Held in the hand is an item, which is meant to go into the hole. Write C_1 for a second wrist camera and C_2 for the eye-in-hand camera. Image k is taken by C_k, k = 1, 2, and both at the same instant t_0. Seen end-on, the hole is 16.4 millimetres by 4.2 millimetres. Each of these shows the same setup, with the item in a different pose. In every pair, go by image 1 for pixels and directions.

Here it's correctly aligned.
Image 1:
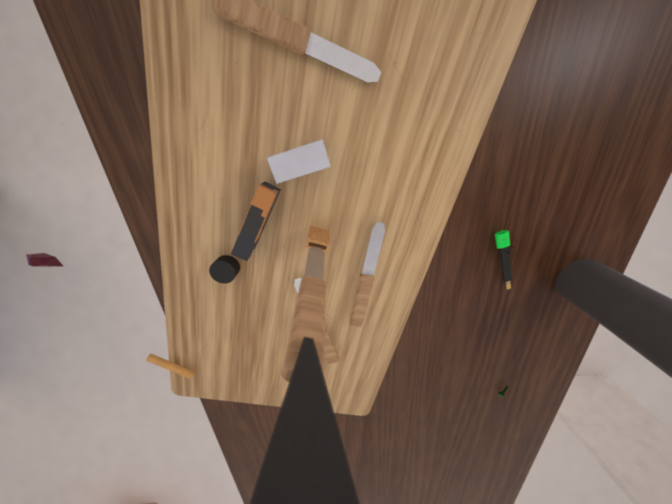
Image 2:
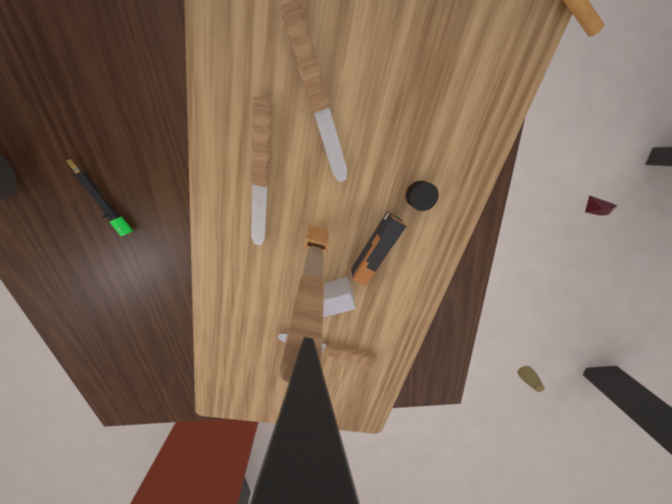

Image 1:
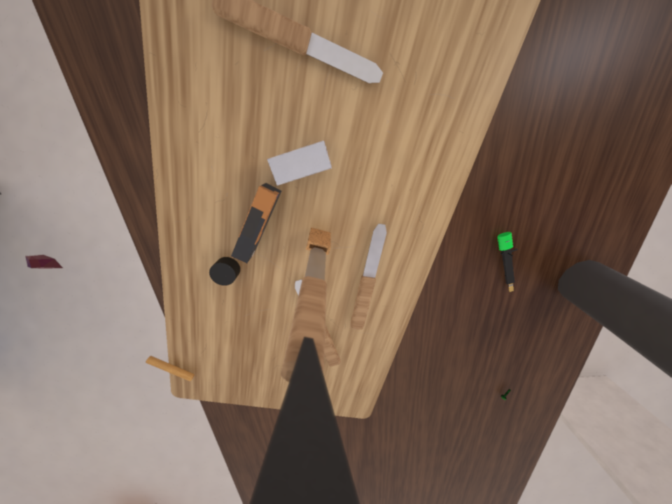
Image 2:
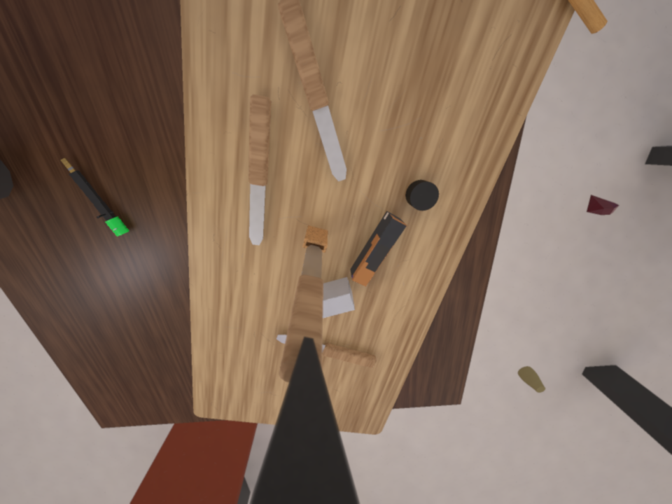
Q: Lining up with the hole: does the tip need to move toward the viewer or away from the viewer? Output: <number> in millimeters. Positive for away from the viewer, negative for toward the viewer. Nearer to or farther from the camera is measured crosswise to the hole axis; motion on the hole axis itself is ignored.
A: -0.1

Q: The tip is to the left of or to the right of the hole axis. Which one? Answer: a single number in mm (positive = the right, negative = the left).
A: 0.3
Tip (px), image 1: (318, 248)
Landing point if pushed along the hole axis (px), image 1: (318, 248)
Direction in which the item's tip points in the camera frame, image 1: [-0.02, -0.39, 0.92]
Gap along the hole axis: 0.8 mm
